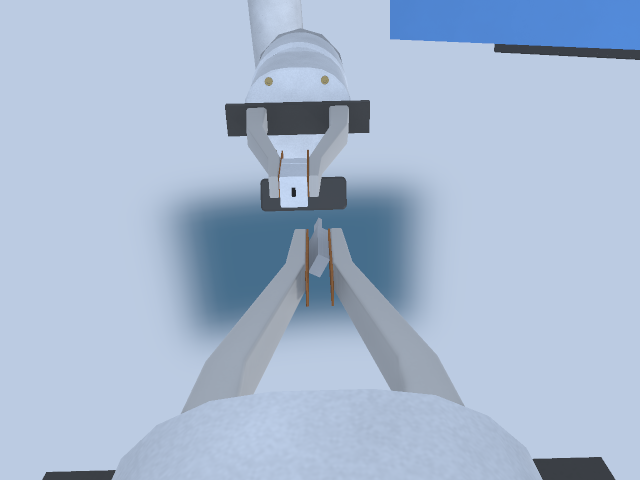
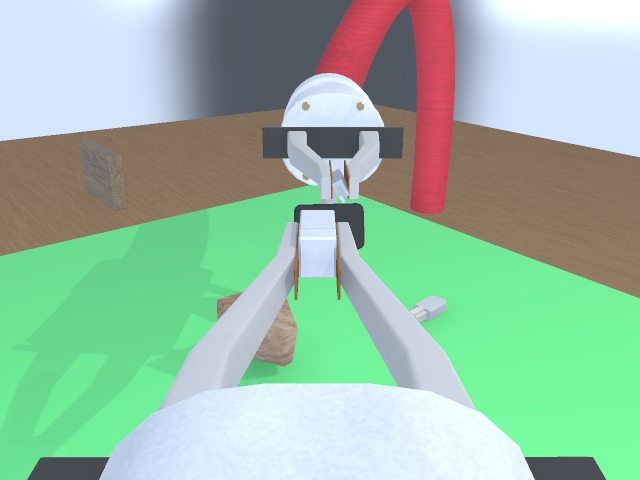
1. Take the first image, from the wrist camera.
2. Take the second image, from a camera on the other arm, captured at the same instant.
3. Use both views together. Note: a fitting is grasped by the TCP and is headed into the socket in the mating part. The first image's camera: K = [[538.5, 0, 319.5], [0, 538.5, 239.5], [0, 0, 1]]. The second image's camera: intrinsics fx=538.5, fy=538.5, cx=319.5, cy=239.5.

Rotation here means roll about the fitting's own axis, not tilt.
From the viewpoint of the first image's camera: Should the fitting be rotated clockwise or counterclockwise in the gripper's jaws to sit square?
counterclockwise

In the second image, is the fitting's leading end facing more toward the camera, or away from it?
toward

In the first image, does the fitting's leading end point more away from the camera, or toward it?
away
